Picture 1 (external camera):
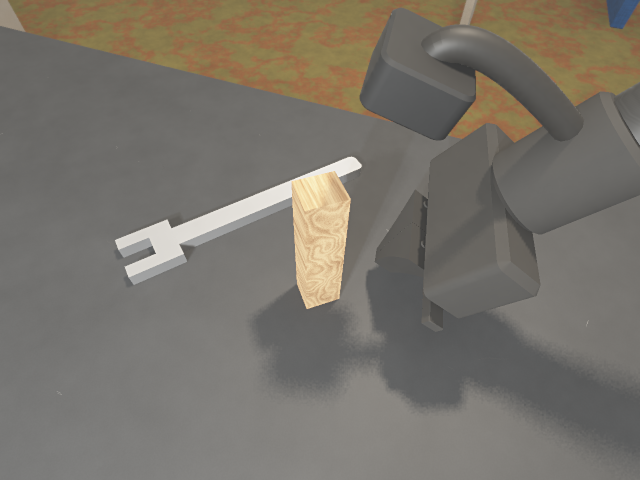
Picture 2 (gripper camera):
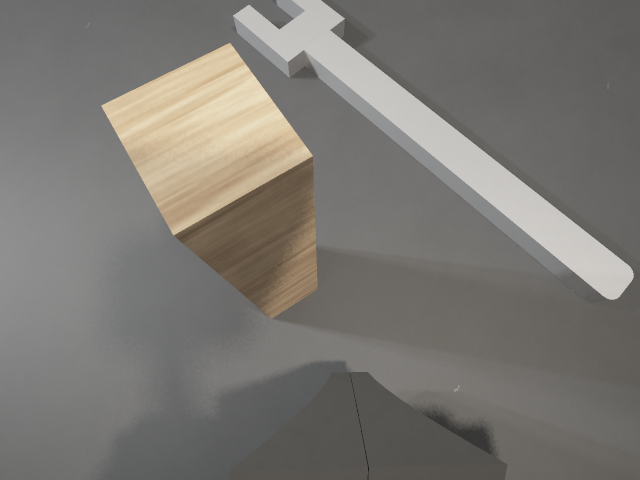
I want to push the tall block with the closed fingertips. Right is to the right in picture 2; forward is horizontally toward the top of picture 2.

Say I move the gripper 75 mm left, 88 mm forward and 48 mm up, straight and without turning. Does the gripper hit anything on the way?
Yes

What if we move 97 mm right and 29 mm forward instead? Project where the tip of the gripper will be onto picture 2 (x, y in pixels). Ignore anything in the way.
(604, 307)

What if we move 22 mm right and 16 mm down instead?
(400, 386)
